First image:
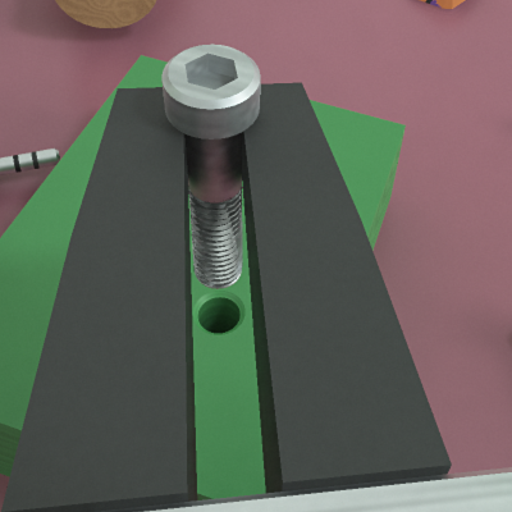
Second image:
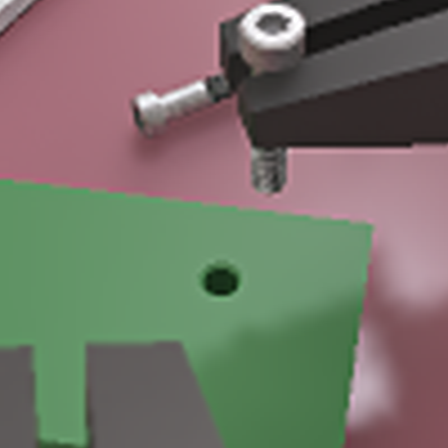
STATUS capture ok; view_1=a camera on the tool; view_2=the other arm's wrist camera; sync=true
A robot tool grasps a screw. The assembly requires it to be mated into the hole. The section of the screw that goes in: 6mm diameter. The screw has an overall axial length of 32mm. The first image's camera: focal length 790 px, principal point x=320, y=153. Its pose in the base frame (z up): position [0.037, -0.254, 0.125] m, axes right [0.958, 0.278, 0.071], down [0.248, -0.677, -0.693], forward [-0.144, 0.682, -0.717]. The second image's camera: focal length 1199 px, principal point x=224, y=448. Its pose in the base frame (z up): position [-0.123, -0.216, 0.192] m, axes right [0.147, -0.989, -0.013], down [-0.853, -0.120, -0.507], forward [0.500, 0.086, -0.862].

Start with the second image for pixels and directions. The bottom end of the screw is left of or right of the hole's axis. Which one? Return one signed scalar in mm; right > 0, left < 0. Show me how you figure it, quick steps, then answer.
Tip at x=268, y=181, hole at x=221, y=279
Gap along the axis ≈ 22.8 mm
Pushed straight in, it lands at x=266, y=269
Its miss has a component of 45.3 px right
Scale that way ≈ 5.53 px/mm
Offset = 45.3 / 5.53 = 8.2 mm
Answer: 8.2
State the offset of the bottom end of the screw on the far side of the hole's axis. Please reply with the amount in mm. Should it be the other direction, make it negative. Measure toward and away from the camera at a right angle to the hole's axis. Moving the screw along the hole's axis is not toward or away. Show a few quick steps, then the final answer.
The second image: tip at x=268, y=181, hole at x=221, y=279
The first image: tip at x=218, y=270, hole at x=219, y=312
Let g be the gap along the axis, d the offset away from the second image's camera, and s the offset to the right in the second image
s ≈ 8.2 mm
In the second image it looks 15.8 mm out along the axis: 0.62 g + 0.78 d - 0.02 s = 15.8
In the first image it looks 0.1 mm across the axis (right is positive): 0.97 d - 0.26 s = 0.1
Solving: g = 22.9 mm, d = 2.3 mm
Answer: 2.3
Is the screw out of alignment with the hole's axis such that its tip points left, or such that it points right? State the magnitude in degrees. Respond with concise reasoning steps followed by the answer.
Tip at x=268, y=181
30 mm back along its center line: x=272, y=35
If it were straight, that would be at x=272, y=35
The difference has a component of 0.0 px left
At about 6.99 px/mm, that's 0.0 / 6.99 = 0.0 mm
Its tail end leans asin(0.0 / 30) = 0° that way
Answer: 0°
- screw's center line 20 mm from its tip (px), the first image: x=214, y=158
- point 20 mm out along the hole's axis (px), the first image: x=216, y=230
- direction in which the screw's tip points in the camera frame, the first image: [-0.07, 0.69, 0.72]
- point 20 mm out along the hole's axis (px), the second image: x=219, y=203
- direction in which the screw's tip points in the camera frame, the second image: [0.01, 0.51, 0.86]
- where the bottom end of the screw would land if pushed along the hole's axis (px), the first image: x=221, y=362
